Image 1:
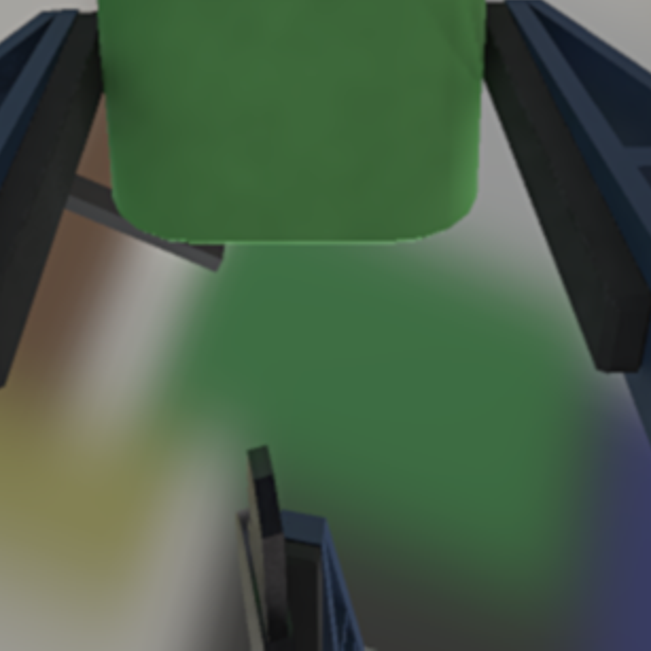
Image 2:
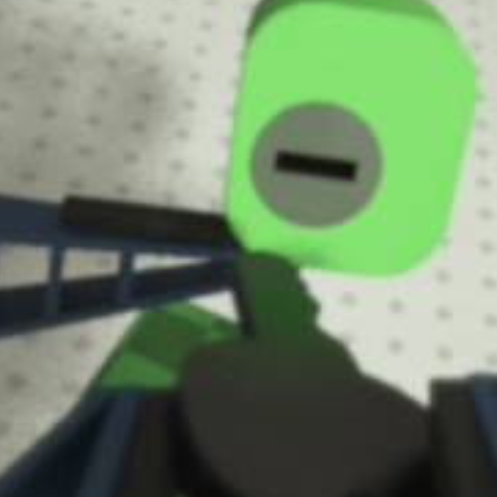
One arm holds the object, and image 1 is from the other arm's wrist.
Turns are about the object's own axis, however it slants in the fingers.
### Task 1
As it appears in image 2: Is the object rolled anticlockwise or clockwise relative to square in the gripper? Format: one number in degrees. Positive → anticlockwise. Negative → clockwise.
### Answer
-26.5
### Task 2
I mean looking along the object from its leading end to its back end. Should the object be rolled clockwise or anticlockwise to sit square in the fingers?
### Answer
clockwise
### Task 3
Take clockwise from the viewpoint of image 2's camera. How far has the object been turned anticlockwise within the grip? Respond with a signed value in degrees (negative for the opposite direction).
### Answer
-26.5
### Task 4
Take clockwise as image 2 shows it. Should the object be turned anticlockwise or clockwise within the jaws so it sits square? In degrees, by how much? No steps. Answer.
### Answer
26.5 degrees anticlockwise
